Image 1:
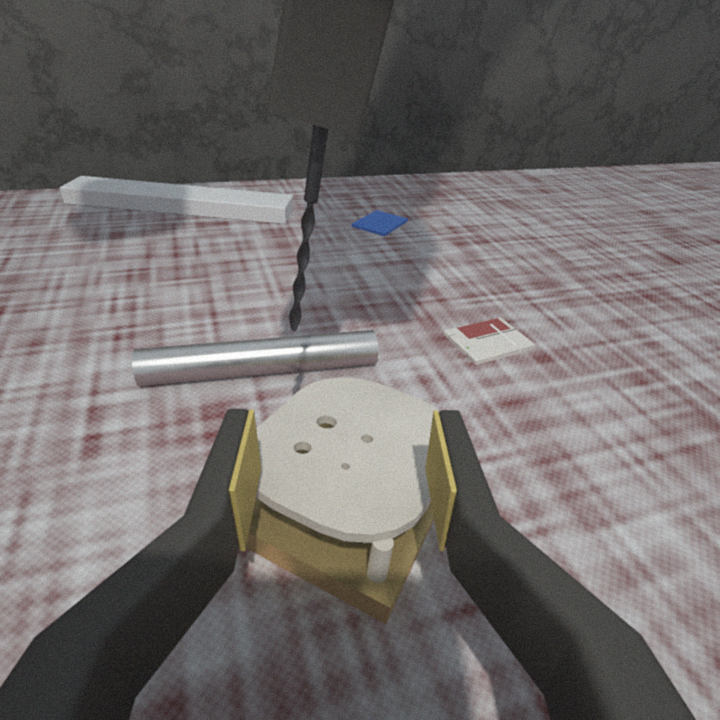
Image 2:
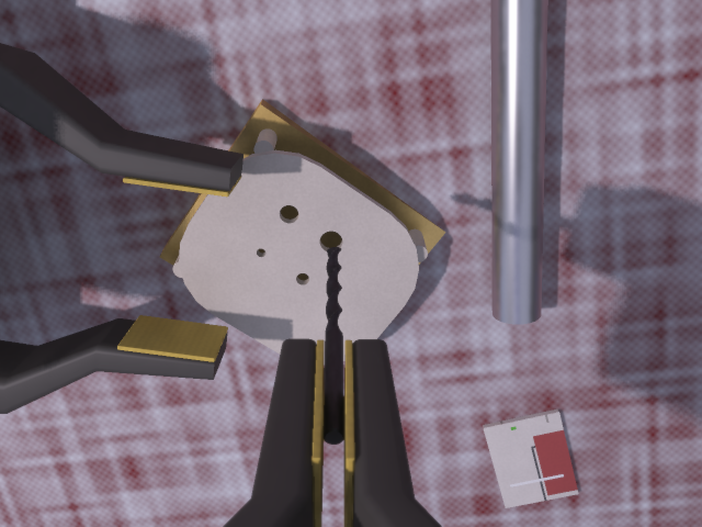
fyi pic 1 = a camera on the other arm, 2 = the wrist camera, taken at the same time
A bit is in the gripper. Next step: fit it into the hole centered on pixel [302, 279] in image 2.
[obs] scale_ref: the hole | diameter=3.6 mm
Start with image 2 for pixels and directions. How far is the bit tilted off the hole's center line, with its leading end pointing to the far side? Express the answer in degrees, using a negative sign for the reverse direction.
-5
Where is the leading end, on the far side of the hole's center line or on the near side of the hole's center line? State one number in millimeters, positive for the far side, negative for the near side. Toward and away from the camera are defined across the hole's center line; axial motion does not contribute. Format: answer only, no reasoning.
-22.4
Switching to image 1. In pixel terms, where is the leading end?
(293, 328)
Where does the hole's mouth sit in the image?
(367, 438)
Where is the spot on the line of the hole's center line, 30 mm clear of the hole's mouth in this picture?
(380, 349)
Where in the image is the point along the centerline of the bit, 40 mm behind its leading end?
(315, 169)
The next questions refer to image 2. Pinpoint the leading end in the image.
(334, 250)
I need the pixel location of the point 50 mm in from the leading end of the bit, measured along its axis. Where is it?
(333, 396)
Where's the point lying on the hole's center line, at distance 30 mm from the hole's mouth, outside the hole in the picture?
(297, 334)
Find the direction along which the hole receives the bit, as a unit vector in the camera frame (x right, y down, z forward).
[-0.02, -0.42, 0.91]
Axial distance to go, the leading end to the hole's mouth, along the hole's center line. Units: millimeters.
30.8 mm
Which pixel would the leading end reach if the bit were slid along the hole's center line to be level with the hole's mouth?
(334, 202)
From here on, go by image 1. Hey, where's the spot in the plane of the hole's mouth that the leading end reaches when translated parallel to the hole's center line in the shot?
(289, 420)
